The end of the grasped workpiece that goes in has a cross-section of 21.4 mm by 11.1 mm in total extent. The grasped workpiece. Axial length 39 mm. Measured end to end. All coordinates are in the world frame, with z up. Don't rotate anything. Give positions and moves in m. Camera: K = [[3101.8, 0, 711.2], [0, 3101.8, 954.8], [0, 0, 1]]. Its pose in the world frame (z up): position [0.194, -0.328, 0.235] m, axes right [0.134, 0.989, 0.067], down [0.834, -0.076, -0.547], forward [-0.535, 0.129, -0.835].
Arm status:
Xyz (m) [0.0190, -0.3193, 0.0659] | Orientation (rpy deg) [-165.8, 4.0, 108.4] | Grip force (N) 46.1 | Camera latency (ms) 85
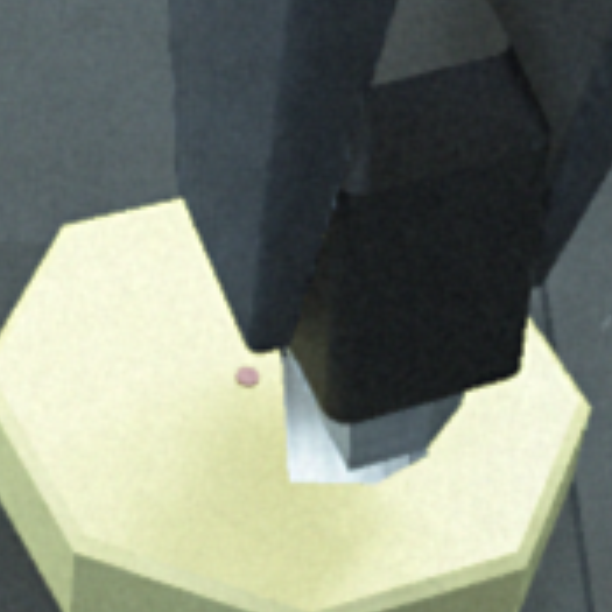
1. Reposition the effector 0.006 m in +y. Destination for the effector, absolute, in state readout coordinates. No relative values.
[0.0190, -0.3133, 0.0659]
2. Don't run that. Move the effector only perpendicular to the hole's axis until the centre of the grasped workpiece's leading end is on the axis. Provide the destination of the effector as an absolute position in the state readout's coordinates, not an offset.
[0.0158, -0.3190, 0.0659]
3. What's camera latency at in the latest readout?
85 ms
